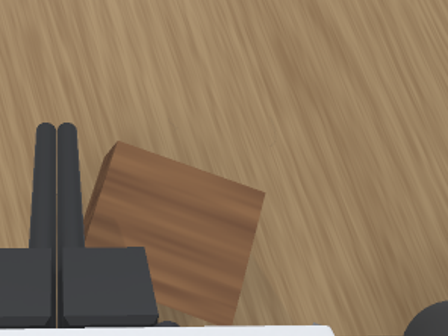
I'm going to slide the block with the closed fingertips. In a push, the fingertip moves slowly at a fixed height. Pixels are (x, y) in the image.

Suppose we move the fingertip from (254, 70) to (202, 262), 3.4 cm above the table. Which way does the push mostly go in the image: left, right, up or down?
down

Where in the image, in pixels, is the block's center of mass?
(156, 229)

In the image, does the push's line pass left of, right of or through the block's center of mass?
Right of it

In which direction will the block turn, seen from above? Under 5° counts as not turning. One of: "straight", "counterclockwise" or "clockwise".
clockwise
